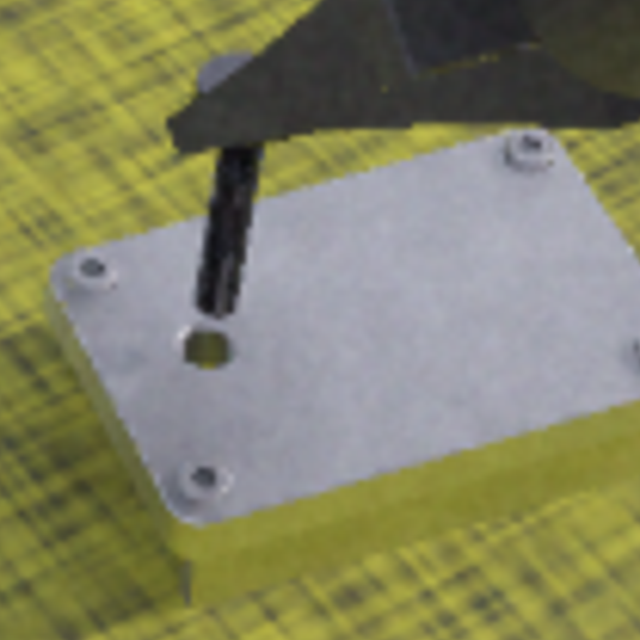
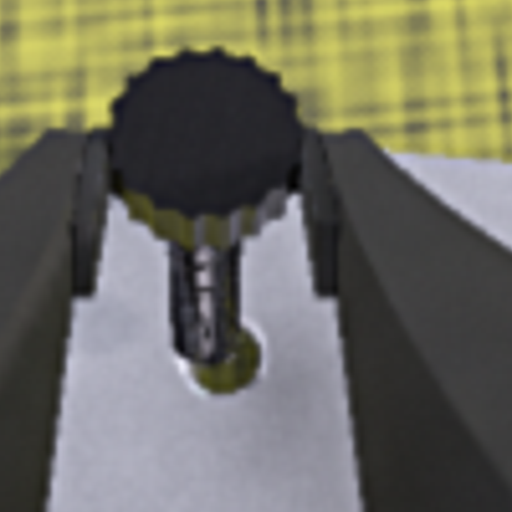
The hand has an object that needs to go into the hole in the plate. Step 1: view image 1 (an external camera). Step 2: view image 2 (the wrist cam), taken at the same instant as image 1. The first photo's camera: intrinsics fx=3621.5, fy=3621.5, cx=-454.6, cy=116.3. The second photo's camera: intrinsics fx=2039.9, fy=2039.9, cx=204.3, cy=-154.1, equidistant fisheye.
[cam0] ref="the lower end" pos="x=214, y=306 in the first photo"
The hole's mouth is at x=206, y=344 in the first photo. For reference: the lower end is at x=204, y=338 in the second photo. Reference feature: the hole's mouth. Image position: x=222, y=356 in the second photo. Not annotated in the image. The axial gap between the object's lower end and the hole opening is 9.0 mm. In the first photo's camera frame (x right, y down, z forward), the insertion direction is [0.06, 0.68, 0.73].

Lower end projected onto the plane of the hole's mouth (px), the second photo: x=222, y=364
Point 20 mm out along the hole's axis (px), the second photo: x=181, y=293
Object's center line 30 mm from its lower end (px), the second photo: x=204, y=171
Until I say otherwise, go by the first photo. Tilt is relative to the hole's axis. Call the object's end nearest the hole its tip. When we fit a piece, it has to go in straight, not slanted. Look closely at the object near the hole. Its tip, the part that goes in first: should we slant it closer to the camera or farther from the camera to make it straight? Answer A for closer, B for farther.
B
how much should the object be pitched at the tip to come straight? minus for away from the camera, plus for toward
-13°
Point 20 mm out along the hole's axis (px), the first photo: x=217, y=248
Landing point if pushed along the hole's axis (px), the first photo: x=209, y=348
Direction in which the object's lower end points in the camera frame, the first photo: [-0.03, 0.82, 0.57]
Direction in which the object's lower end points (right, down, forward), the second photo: [0.00, 0.62, 0.79]
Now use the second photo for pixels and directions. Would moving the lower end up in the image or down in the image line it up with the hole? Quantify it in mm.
Up, 1 mm
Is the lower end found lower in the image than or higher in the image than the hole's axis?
Lower
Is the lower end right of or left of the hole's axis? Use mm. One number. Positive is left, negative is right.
0
